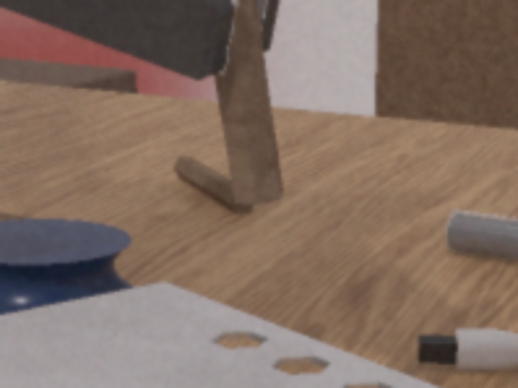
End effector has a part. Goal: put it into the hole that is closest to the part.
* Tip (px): (259, 196)
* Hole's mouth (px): (239, 339)
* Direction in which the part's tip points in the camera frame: [0.05, 0.85, 0.52]
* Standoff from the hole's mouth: 36.5 mm
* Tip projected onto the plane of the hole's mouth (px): (260, 339)
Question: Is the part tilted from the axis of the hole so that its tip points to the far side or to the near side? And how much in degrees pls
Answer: Far side, 7.0°
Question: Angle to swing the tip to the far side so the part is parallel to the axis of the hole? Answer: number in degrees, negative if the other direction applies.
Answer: -7.0
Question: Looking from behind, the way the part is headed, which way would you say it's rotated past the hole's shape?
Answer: Counterclockwise.
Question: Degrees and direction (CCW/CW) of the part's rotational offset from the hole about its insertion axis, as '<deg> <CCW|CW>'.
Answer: 14.7 CCW
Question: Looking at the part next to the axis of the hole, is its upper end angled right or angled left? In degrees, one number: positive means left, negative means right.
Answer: 7.8
